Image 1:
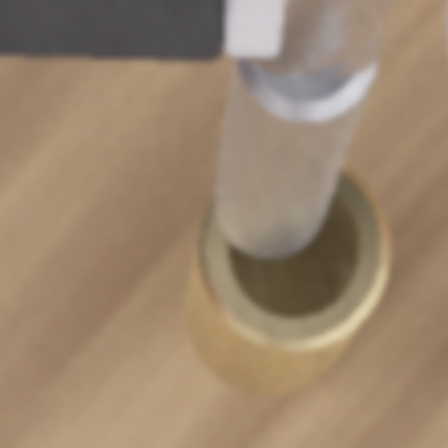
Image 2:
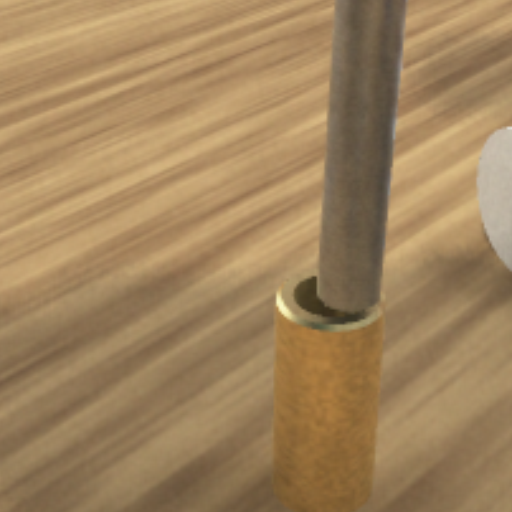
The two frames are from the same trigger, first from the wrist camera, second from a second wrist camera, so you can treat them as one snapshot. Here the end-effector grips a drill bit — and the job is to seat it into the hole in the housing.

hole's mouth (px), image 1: [294, 249]
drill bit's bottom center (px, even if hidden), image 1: [270, 202]
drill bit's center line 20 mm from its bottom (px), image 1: [291, 111]
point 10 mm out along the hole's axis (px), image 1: [309, 213]
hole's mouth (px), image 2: [331, 295]
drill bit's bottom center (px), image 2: [347, 297]
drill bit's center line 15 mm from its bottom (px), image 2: [360, 136]
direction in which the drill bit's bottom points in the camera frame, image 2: [-0.05, 0.88, 0.47]
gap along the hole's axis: 1.1 mm
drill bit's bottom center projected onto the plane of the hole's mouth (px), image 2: [347, 308]
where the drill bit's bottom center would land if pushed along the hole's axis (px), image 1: [268, 206]
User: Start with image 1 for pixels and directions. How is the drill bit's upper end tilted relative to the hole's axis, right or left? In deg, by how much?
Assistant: 1.0 degrees left
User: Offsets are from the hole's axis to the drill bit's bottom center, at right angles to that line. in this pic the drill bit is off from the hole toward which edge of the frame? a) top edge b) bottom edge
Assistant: a
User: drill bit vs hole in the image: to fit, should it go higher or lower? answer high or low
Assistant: low
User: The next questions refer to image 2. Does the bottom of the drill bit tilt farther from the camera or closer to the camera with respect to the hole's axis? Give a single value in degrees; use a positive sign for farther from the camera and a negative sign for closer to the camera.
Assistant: 0.3
